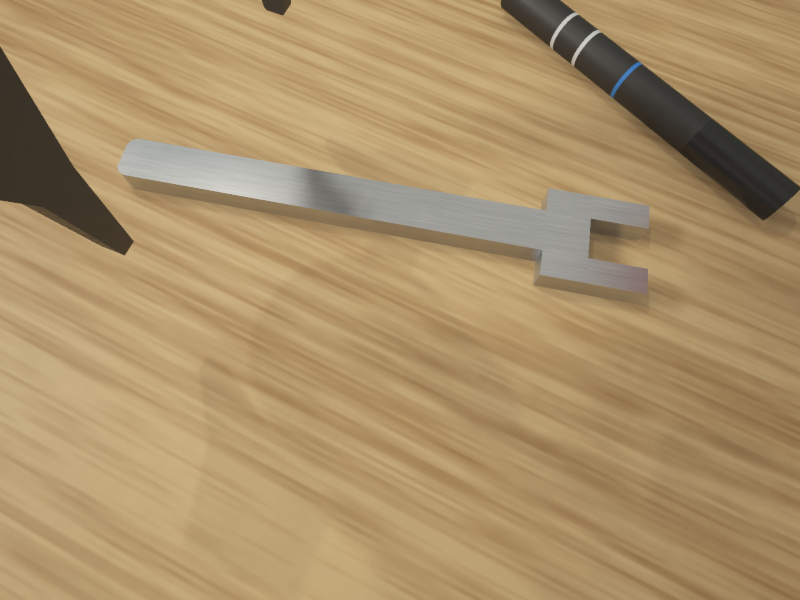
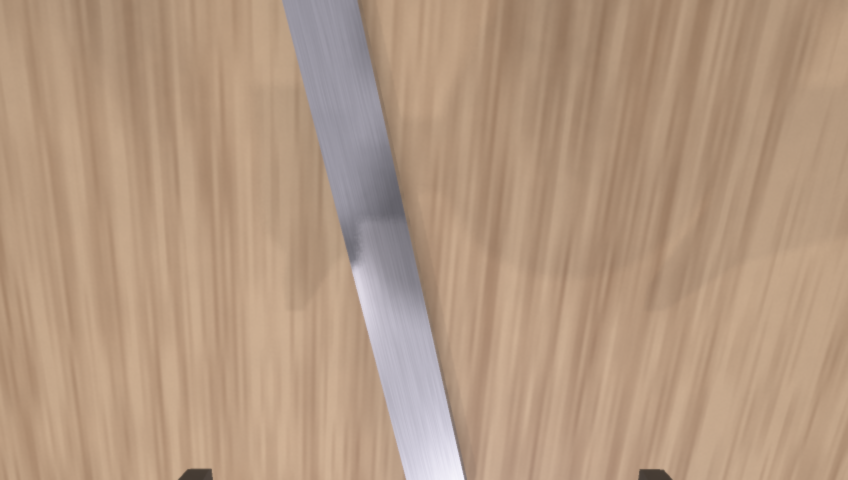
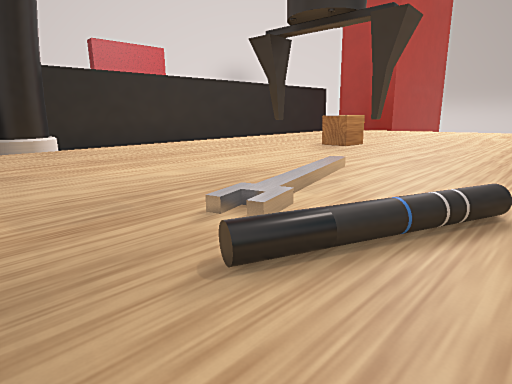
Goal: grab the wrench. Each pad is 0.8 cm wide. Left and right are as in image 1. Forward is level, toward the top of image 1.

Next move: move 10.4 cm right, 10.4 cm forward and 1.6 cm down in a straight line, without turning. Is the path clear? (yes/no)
yes
